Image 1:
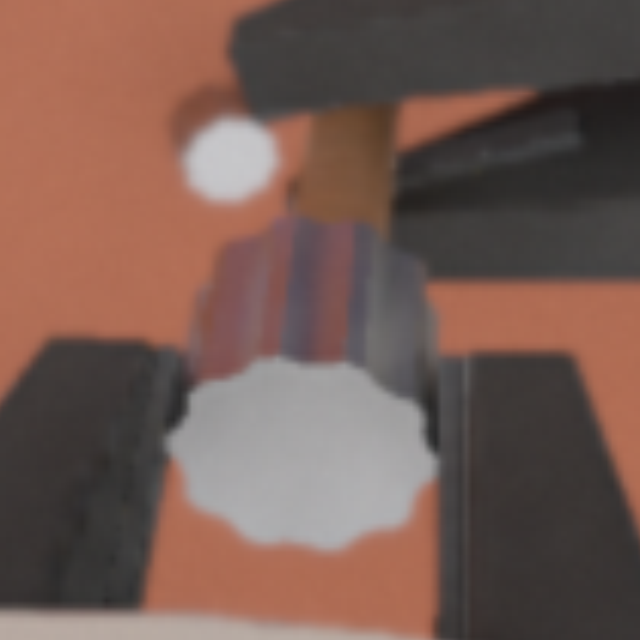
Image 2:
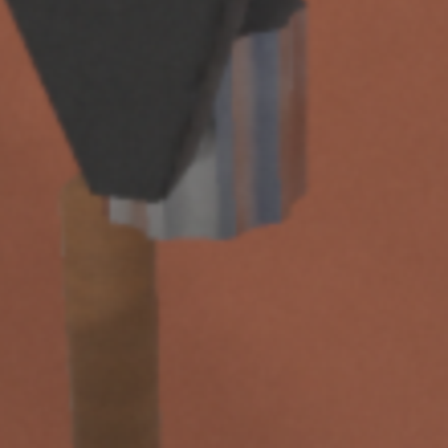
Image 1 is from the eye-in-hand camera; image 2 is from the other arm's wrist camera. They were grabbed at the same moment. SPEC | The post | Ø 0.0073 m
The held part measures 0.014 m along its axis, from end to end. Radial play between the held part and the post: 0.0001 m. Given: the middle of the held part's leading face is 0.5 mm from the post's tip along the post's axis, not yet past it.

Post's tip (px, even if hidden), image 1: [311, 396]
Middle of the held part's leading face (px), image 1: [317, 311]
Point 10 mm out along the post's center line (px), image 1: [295, 493]
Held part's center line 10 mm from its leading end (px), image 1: [307, 410]
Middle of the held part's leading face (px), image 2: [200, 189]
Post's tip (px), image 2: [107, 178]
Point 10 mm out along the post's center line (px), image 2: [103, 53]
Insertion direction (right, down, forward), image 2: [0.00, 0.96, 0.28]
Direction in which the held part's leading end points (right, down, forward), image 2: [0.03, 0.95, 0.31]
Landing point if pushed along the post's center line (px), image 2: [200, 195]
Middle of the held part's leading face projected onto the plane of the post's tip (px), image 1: [317, 306]

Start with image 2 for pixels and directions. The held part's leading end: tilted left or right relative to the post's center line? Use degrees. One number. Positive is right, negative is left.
2

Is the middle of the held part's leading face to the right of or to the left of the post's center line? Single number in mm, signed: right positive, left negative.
7

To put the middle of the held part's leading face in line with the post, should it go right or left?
Left

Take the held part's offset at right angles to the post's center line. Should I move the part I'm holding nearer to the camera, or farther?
I should move it farther.

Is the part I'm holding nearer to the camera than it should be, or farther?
It's nearer than it should be.

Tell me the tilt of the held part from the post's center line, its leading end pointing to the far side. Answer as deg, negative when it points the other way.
1
